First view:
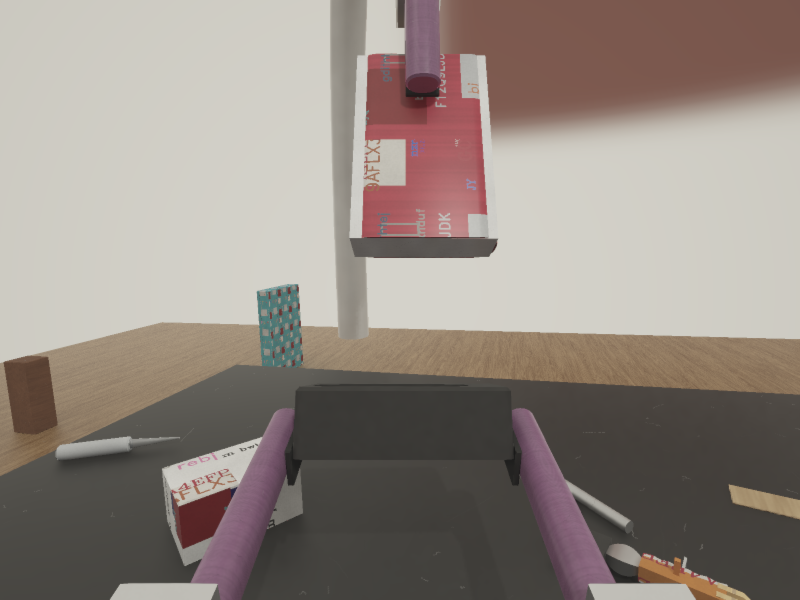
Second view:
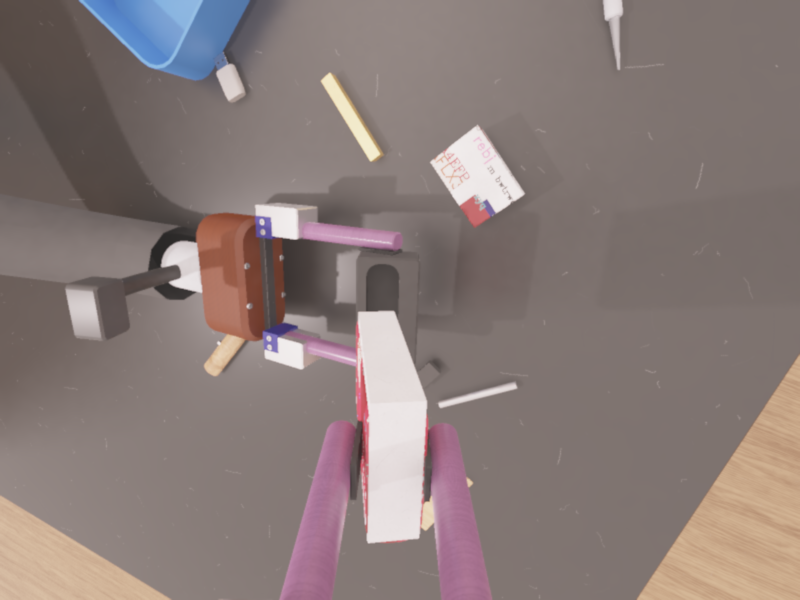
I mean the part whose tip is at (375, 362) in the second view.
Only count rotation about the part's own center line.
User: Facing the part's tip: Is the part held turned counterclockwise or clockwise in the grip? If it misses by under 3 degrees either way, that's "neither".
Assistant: neither
